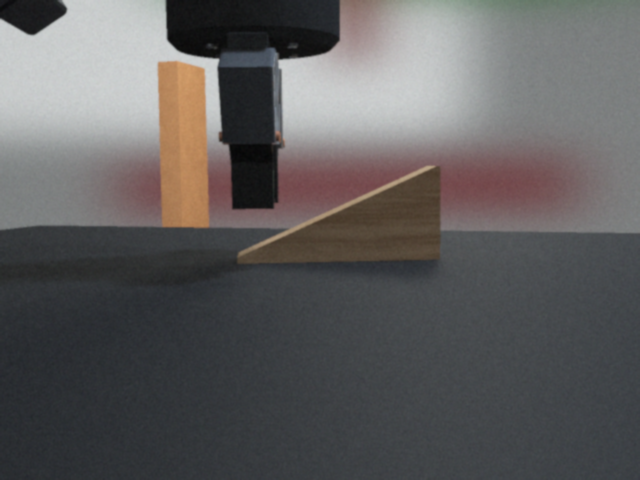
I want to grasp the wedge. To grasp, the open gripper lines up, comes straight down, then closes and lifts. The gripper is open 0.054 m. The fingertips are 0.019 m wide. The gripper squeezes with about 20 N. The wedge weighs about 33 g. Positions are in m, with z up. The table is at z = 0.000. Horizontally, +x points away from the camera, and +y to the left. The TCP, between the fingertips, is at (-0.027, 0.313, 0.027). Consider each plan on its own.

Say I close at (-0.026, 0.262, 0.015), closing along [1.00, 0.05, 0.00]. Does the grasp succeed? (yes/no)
yes

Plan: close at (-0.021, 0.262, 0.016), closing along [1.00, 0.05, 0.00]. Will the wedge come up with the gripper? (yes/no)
yes

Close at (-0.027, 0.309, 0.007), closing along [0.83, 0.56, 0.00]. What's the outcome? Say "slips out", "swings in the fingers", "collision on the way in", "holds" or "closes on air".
slips out

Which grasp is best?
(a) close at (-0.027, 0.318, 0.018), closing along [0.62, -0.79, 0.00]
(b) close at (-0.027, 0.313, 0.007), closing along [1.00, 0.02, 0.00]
(b)

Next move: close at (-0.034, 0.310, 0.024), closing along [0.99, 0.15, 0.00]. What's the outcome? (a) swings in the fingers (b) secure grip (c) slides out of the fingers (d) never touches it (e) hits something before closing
d

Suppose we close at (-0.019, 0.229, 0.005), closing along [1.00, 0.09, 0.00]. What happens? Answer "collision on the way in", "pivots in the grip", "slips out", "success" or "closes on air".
success

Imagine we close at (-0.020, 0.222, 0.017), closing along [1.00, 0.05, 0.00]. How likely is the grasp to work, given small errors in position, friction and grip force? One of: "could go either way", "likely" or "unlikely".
likely

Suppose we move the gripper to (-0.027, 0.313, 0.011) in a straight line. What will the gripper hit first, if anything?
Nothing

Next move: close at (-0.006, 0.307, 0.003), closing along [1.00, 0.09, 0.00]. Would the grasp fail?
Yes

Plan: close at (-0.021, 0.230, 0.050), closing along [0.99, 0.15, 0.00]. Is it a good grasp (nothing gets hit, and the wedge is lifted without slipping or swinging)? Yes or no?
No
